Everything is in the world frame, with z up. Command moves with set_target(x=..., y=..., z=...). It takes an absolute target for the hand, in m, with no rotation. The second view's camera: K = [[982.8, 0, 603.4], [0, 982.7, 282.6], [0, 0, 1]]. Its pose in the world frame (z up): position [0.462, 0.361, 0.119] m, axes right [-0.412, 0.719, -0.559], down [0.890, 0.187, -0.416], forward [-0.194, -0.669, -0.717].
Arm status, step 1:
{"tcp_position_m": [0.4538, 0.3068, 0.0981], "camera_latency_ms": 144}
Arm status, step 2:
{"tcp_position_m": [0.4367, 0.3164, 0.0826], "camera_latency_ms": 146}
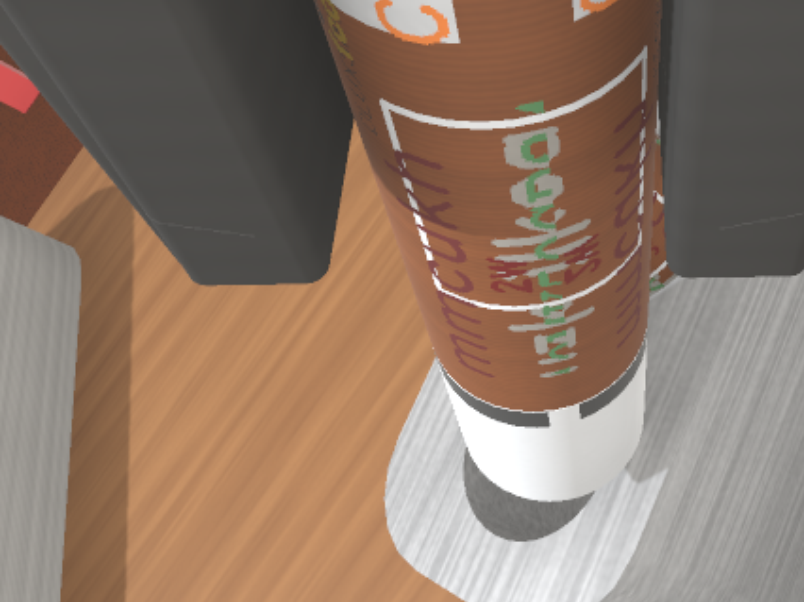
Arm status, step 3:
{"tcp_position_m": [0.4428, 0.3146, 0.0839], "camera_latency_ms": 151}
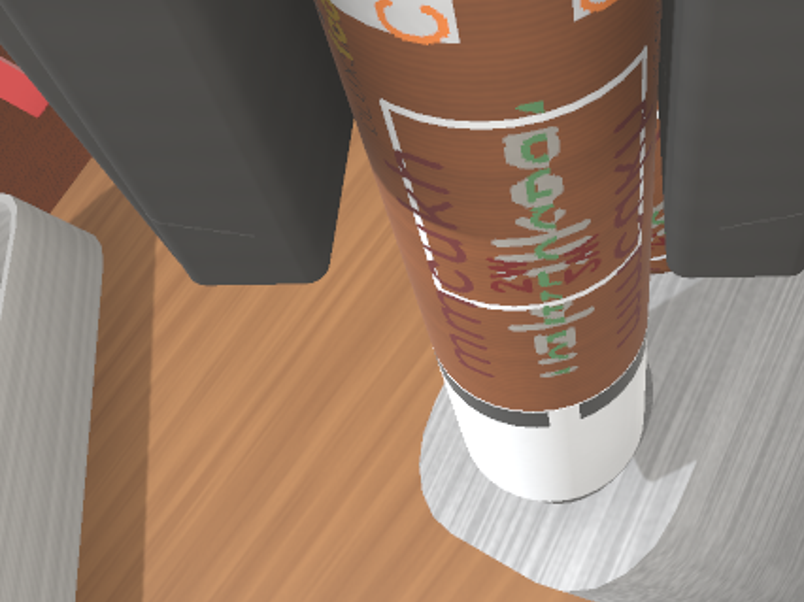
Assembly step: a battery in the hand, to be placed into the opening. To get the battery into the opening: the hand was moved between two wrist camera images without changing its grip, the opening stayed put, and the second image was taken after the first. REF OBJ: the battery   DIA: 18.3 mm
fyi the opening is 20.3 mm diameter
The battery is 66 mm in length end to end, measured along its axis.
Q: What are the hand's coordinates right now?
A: [0.4428, 0.3146, 0.0839]
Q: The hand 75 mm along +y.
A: set_target(x=0.4428, y=0.3896, z=0.0839)
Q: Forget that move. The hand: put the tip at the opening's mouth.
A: set_target(x=0.4411, y=0.3114, z=0.0778)
